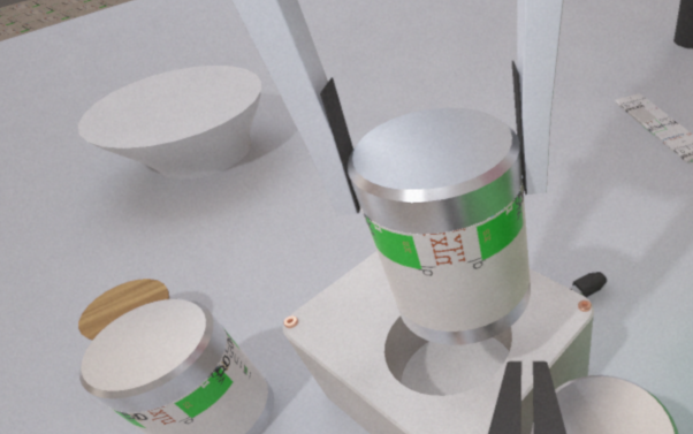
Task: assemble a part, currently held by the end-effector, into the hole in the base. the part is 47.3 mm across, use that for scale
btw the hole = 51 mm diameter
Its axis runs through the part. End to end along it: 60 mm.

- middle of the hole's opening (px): (448, 339)
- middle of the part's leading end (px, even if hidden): (465, 296)
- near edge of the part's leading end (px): (477, 341)
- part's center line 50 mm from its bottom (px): (439, 176)
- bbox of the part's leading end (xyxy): [406, 257, 525, 343]
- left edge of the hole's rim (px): (384, 355)
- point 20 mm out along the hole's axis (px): (439, 306)
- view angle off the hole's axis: 38.3°
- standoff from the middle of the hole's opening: 25 mm
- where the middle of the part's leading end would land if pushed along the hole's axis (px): (474, 337)
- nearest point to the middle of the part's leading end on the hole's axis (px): (437, 298)

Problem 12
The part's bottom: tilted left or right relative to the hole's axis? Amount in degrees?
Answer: right, 0.3°

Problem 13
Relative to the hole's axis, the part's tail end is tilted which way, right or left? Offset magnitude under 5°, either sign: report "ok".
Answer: ok

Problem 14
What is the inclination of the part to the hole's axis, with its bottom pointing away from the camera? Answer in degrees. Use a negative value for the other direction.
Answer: -2.3
